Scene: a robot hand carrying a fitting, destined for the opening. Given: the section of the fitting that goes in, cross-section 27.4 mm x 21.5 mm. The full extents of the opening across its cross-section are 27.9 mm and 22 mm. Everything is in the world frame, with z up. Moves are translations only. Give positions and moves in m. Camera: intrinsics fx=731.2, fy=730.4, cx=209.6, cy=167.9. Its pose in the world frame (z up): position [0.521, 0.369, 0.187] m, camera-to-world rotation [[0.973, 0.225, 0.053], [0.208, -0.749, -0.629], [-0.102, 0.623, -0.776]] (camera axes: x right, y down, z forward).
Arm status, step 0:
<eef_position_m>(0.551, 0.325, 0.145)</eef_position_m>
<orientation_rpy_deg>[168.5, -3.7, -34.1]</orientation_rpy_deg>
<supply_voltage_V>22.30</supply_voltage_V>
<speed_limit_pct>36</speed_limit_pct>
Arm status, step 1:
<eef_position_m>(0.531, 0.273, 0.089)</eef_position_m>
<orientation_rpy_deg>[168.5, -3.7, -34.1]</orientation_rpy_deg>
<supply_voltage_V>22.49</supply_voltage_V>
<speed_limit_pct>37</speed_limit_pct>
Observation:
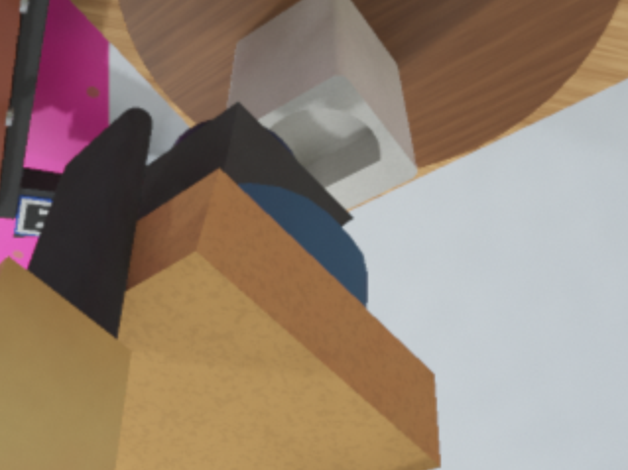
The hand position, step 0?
(0.551, 0.325, 0.145)
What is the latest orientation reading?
[168.5, -3.7, -34.1]
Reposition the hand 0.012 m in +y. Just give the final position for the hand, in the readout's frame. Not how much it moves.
(0.531, 0.285, 0.089)
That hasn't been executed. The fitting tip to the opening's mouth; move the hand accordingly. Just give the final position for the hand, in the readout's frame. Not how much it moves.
(0.551, 0.269, 0.073)
